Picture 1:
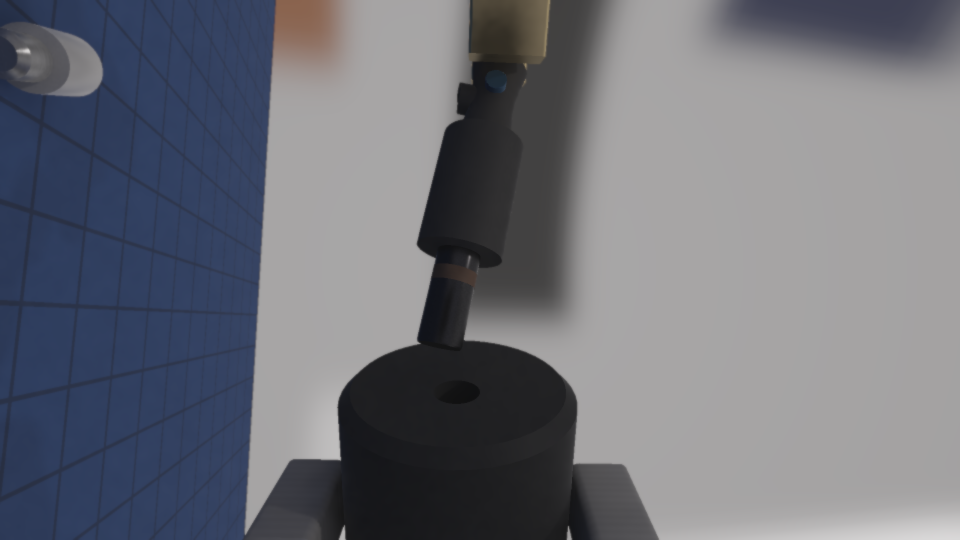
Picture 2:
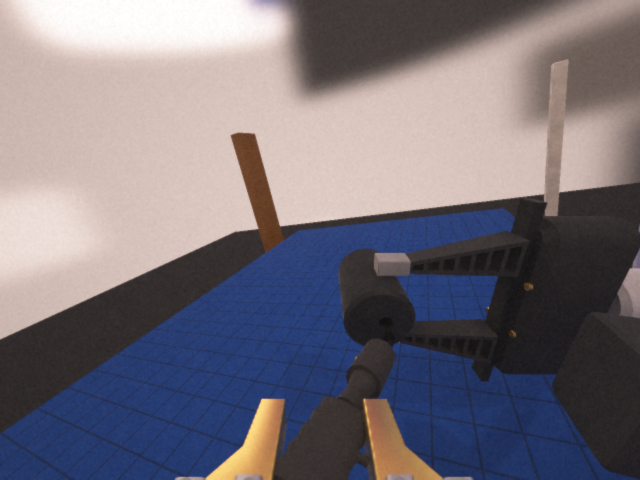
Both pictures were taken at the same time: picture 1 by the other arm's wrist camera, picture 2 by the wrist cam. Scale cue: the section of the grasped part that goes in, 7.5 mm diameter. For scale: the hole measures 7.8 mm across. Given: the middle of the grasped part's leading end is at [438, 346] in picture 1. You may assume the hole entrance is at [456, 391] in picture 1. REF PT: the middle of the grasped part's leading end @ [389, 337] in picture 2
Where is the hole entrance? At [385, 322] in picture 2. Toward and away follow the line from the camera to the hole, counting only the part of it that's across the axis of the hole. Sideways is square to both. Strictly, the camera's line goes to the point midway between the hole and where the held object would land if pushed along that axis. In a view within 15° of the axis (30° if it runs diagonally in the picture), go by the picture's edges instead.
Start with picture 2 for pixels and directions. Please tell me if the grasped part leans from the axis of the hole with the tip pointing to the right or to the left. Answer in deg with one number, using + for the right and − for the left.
+24
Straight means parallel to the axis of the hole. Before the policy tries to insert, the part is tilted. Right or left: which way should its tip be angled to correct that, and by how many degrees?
Left, 24 degrees
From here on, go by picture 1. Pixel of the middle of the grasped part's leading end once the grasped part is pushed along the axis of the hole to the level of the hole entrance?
[438, 391]
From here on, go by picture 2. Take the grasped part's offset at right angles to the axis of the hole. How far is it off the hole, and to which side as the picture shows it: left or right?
1 mm to the left
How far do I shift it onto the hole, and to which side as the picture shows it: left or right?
1 mm to the right
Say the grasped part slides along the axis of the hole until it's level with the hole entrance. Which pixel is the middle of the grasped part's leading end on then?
[385, 327]
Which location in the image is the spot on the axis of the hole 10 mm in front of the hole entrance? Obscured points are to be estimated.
[390, 335]
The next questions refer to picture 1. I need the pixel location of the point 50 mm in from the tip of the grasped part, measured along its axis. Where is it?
[495, 87]
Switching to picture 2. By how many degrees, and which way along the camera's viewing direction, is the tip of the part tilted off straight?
22° away from the camera
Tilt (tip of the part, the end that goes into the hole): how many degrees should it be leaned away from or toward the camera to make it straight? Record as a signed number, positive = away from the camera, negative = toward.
-22°
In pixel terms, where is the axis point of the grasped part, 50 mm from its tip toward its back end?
[350, 404]
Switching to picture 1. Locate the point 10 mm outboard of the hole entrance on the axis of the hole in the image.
[457, 335]
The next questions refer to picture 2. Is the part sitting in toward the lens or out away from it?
out
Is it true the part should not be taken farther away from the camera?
Yes
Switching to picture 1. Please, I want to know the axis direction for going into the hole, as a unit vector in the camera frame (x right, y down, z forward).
[-0.02, 0.97, 0.25]
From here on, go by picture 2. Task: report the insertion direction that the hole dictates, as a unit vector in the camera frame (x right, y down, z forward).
[0.00, -0.36, 0.93]
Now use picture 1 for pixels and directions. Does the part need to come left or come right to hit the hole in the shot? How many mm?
Right, 3 mm
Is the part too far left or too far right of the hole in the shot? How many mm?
Left, 3 mm
